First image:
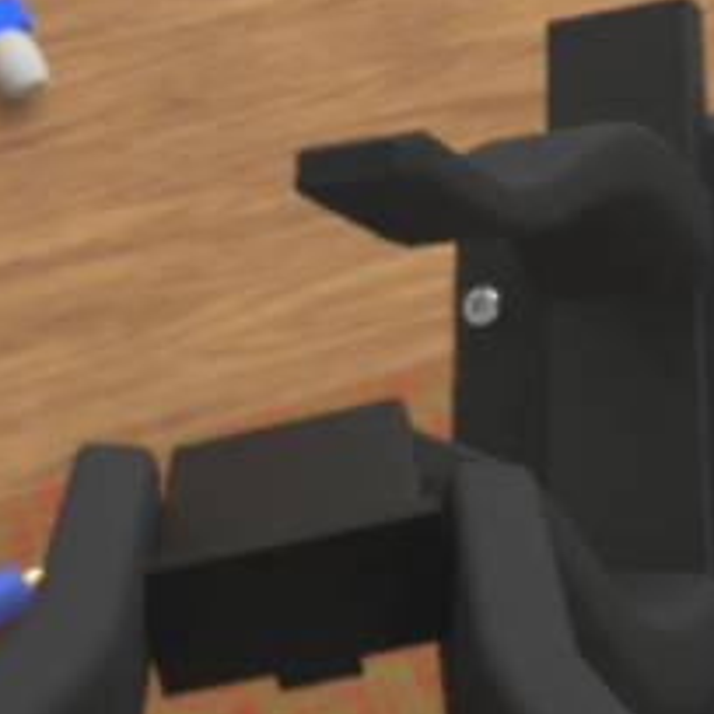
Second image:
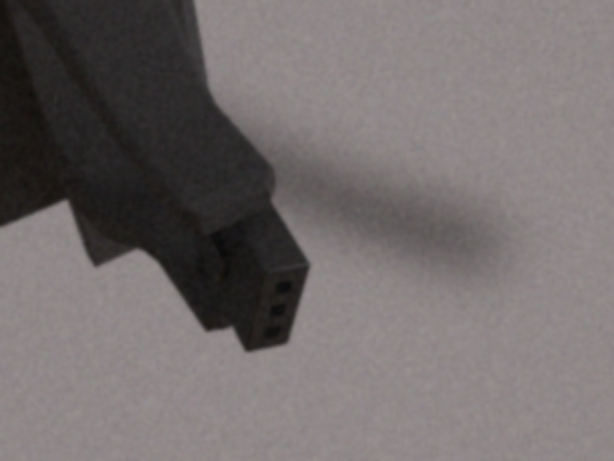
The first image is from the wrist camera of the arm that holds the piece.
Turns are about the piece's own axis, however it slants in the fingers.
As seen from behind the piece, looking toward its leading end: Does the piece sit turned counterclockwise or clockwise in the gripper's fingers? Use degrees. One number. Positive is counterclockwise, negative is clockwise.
16
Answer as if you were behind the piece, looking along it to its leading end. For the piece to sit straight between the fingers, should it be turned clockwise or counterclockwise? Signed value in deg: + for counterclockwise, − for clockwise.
-16
